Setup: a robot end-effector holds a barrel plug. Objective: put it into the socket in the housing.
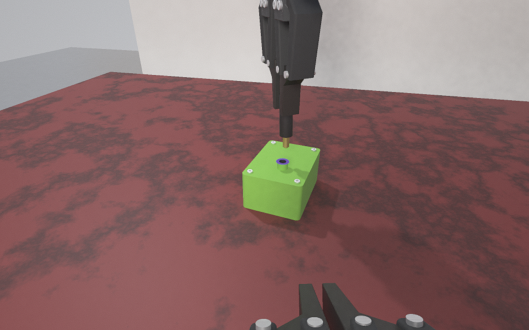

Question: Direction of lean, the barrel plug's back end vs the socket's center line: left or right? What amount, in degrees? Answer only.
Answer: 2° left
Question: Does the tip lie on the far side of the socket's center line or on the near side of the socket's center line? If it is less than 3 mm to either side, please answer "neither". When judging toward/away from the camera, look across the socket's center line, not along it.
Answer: Far side
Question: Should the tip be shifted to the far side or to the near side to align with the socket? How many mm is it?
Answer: 6.7 mm to the near side
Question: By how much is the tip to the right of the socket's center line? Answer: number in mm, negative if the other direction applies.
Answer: 2.1
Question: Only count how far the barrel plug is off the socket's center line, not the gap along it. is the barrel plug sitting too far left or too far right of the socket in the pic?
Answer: too far right
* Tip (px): [285, 147]
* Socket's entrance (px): [282, 161]
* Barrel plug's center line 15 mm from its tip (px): [286, 130]
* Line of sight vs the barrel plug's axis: 62°
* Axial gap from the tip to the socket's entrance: 9.9 mm
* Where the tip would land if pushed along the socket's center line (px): [285, 157]
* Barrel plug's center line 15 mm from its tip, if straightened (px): [286, 130]
